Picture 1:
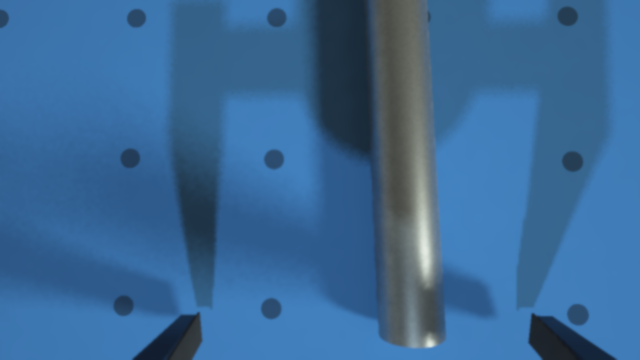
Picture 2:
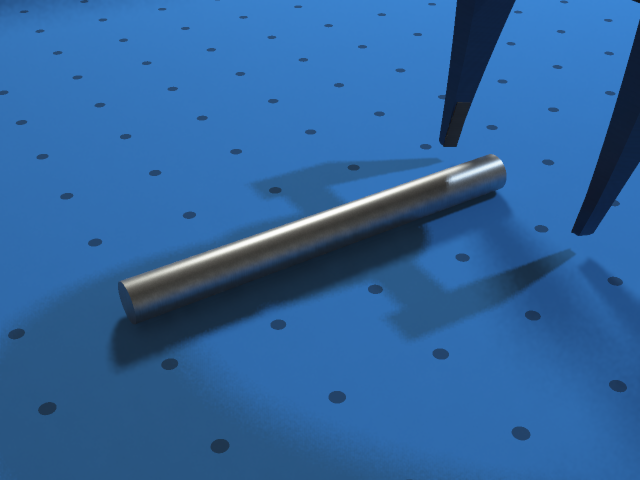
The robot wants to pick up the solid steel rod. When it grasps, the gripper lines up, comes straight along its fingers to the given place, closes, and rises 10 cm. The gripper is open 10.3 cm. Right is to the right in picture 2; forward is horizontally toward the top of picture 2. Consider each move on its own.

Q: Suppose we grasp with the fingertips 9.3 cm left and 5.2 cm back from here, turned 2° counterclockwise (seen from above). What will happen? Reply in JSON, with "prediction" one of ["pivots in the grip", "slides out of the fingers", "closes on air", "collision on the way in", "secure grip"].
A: {"prediction": "secure grip"}

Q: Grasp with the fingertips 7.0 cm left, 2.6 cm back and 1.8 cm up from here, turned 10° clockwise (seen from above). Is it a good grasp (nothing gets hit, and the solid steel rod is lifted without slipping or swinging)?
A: No.

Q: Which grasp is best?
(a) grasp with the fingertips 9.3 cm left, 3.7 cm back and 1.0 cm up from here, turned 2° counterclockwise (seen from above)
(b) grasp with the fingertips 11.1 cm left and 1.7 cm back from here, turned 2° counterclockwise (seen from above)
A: (b)

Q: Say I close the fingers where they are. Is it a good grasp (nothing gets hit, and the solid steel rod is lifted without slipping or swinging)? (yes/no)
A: no

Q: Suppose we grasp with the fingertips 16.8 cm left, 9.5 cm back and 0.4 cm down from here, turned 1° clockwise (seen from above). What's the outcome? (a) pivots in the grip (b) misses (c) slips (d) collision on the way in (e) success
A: a

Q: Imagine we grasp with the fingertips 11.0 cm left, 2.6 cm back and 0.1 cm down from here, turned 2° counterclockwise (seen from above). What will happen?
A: It's held firmly, and lifts cleanly.

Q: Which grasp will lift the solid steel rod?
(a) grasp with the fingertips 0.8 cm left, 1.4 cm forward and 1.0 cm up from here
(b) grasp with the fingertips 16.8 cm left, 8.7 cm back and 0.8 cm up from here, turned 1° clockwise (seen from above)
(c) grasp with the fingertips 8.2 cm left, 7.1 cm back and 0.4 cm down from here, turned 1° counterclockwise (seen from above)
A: (c)

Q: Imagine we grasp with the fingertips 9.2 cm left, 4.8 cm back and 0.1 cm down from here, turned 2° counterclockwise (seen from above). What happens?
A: It's held firmly, and lifts cleanly.

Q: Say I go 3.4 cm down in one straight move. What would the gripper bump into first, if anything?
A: The table

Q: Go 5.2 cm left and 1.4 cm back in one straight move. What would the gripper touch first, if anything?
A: Nothing

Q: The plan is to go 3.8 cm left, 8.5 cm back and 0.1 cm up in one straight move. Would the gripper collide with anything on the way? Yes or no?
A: Yes

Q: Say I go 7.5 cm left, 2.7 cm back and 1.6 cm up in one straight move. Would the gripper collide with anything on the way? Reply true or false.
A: false

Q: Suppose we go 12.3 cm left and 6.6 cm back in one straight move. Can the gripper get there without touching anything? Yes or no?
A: Yes
